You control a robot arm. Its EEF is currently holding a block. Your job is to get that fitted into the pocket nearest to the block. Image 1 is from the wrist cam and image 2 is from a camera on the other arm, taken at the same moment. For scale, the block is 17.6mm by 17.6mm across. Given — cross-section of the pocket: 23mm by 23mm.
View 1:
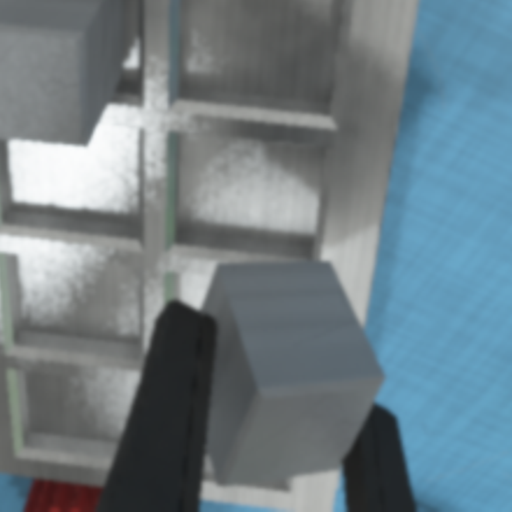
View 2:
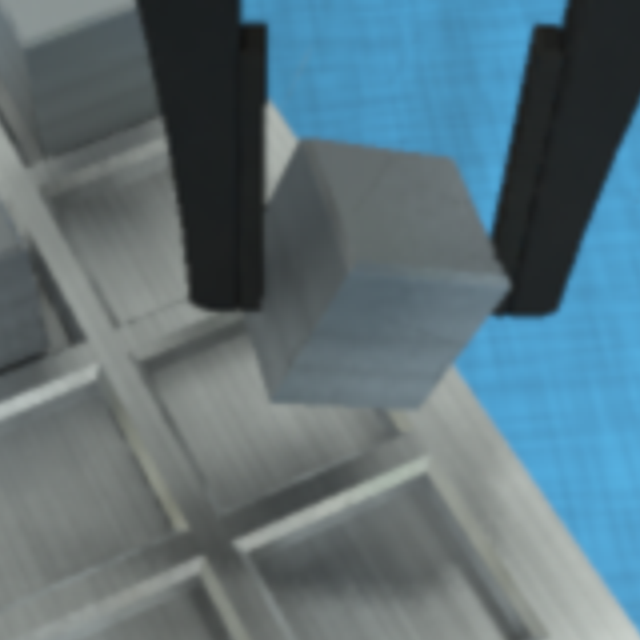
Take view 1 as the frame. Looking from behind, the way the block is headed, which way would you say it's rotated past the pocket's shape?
Clockwise.
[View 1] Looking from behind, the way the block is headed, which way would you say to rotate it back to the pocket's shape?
Counterclockwise.
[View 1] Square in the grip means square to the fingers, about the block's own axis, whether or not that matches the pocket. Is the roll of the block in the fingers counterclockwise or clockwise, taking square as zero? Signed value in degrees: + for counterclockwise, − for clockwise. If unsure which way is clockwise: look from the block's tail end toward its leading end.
17
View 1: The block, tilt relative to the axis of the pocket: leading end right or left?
left
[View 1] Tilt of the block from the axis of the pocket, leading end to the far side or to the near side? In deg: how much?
near side, 1°
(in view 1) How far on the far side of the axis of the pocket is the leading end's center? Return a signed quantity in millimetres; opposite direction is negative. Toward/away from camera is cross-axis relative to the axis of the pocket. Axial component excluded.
5.5
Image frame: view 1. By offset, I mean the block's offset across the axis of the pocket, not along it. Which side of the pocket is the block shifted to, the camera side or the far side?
The far side, 5.5 mm.
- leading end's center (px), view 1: (255, 303)
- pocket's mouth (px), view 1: (246, 204)
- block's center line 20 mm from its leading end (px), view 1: (302, 433)
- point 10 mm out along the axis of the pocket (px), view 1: (238, 251)
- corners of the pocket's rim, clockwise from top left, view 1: (175, 137), (326, 154), (312, 266), (172, 250)
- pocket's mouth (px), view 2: (267, 389)
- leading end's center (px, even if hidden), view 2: (321, 346)
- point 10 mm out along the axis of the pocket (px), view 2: (268, 340)
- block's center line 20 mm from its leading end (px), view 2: (406, 209)
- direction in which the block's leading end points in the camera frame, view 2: [-0.33, 0.54, 0.78]
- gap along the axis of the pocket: 13.8 mm
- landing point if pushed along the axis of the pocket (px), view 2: (315, 414)
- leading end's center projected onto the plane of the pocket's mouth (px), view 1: (265, 233)
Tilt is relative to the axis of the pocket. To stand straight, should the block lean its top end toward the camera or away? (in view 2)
toward
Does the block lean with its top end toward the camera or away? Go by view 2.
away
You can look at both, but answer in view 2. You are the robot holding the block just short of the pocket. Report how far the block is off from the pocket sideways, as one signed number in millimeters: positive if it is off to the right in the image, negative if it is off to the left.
+5.7 mm
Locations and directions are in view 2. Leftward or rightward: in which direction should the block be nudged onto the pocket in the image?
Leftward
